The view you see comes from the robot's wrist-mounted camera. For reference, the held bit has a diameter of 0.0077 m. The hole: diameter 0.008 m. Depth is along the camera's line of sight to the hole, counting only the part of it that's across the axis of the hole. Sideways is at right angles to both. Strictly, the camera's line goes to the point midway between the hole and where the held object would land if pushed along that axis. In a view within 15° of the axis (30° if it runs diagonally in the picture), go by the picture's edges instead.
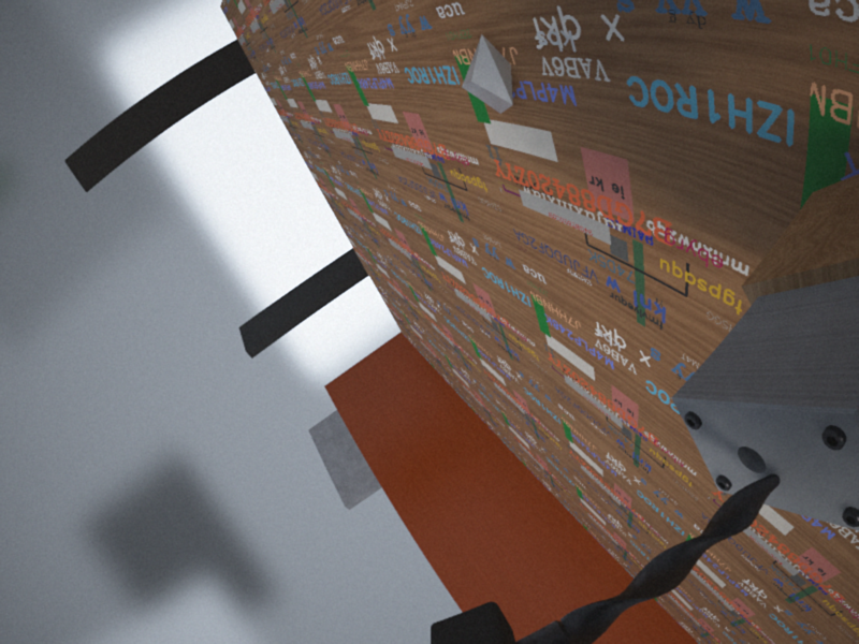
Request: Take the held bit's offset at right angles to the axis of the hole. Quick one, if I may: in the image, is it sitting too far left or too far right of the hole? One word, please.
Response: right
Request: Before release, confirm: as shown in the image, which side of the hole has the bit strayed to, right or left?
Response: Right
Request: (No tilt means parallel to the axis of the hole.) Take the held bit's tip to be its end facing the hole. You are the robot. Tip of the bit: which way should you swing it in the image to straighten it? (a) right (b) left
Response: b
